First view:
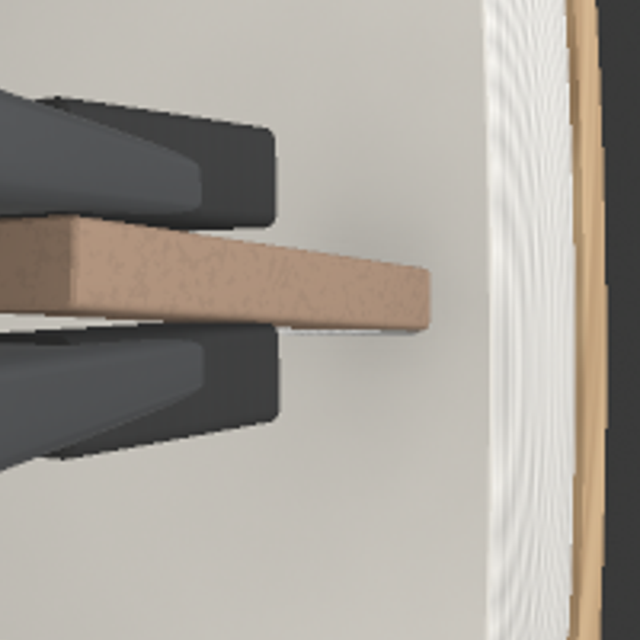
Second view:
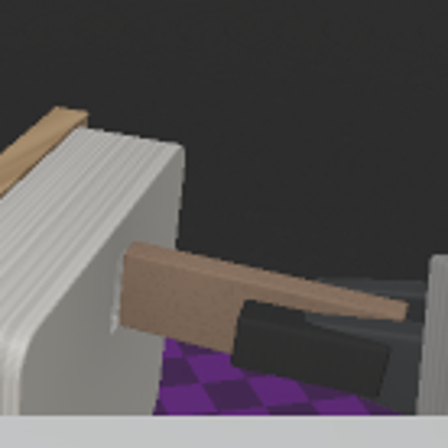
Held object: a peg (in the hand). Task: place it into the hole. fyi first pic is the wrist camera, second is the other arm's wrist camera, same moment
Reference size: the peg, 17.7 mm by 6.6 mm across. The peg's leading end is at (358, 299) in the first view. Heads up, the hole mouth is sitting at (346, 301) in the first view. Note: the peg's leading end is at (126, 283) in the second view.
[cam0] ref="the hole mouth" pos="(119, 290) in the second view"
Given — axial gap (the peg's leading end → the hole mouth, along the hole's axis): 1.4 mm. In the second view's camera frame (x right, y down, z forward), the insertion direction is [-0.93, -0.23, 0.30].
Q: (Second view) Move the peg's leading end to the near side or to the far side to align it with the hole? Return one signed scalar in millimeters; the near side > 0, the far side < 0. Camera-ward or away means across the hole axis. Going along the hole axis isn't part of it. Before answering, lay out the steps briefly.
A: The second view: leading end at (126, 283), hole at (119, 290)
The first view: leading end at (358, 299), hole at (346, 301)
Let g be the gap along the axis, d the offset away from the second view's camera, and s the offset downward in the second view
s ≈ -1.9 mm
In the second view it looks 1.0 mm out along the axis: 0.97 g + 0.24 d = 1.0
In the first view it looks -0.3 mm across the axis (down is positive): 0.87 d - 0.49 s = -0.3
Solving: g = 1.4 mm, d = -1.4 mm
Answer: -1.4
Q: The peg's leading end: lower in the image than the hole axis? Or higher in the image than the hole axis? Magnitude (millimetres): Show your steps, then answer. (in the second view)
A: Leading end at (126, 283), hole at (119, 290)
Gap along the axis ≈ 1.4 mm
Pushed straight in, it lands at (119, 281)
Its miss has a component of 8.9 px toward the top of the picture
Scale that way ≈ 4.77 px/mm
Offset = 8.9 / 4.77 = 1.9 mm
Answer: Higher, 1.9 mm
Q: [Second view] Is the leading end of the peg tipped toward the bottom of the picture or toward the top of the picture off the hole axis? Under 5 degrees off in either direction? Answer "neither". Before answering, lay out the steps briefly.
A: Leading end at (126, 283)
20 mm back along its center line: (219, 306)
If it were straight, that would be at (220, 304)
The difference has a component of 1.8 px toward the bottom of the picture
At about 4.94 px/mm, that's 1.8 / 4.94 = 0.4 mm
Its back end leans asin(0.4 / 20) = 1° that way, so its leading end points toward the top of the picture
Answer: neither
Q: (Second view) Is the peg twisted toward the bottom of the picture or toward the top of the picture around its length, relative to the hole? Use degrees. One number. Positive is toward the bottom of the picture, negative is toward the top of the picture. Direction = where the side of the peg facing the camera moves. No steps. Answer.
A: -1
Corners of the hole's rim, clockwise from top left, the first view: (275, 269), (422, 265), (422, 336), (276, 335)
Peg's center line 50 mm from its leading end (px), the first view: (31, 268)
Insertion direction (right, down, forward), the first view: [0.59, 0.01, 0.81]
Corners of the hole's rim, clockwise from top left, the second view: (128, 244), (121, 319), (110, 336), (116, 259)
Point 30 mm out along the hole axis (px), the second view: (261, 323)
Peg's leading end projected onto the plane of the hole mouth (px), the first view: (364, 299)
